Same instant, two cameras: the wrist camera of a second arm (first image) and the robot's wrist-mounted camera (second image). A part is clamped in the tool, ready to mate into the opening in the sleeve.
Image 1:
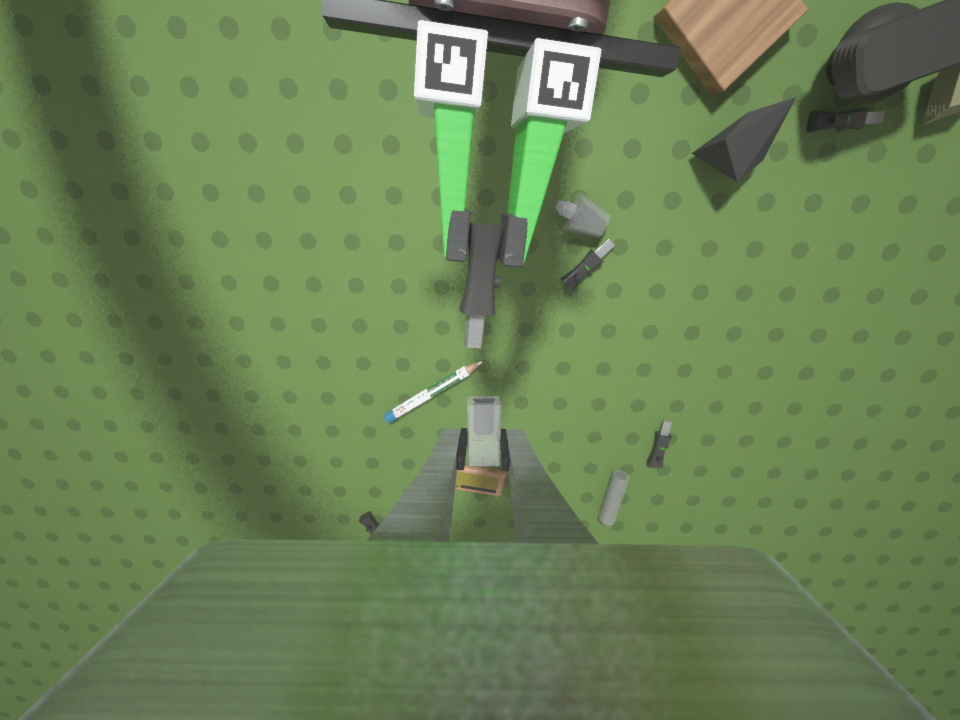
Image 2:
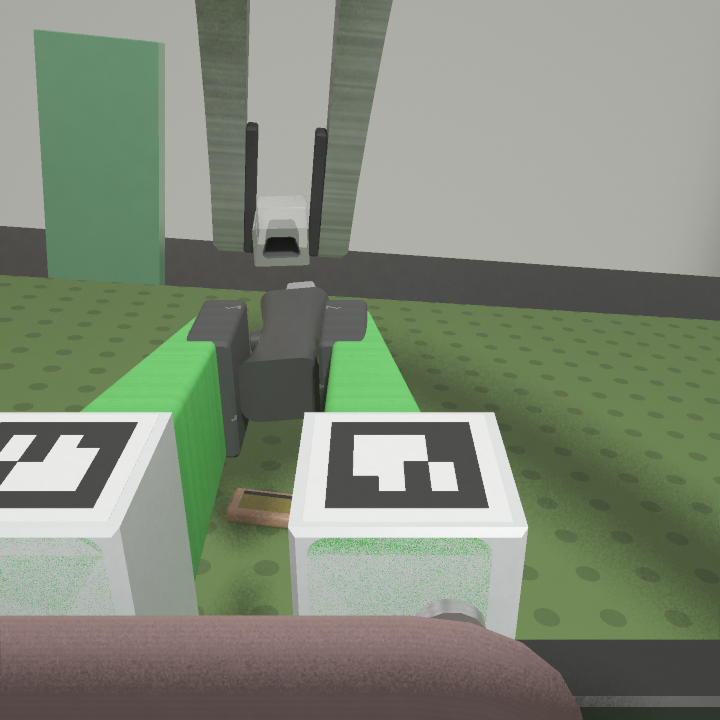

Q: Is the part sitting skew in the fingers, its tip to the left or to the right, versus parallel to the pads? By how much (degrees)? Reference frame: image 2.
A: 0 degrees

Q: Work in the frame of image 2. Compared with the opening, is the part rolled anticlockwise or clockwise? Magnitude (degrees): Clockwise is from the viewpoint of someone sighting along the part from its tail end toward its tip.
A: Anticlockwise, 5 degrees

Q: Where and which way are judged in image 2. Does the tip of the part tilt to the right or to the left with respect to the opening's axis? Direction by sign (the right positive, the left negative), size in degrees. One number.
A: 5

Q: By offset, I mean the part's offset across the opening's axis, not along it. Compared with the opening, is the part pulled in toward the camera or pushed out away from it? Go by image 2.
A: Pushed out

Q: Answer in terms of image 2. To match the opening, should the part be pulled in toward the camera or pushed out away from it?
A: Pulled in

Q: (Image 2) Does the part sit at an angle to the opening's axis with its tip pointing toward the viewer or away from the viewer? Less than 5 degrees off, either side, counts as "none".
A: none

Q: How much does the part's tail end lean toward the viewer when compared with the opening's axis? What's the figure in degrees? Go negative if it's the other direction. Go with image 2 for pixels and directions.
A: 3

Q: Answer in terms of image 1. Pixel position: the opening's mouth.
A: [484, 400]

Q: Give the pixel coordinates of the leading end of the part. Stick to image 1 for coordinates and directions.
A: [473, 346]

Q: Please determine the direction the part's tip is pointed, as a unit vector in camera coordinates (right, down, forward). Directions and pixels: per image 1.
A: [-0.10, 0.93, 0.34]

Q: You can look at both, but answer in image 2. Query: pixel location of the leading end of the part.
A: [301, 289]

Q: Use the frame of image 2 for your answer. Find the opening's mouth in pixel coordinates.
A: [281, 247]

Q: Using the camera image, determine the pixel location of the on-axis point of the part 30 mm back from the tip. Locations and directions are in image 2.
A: [286, 360]

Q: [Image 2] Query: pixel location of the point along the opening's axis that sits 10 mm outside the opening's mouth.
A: [280, 265]

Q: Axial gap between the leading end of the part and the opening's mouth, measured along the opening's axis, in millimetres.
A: 19 mm

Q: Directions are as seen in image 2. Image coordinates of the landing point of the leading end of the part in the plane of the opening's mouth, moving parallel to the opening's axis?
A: [300, 253]

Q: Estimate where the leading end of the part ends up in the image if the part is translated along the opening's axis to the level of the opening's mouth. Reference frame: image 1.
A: [472, 399]
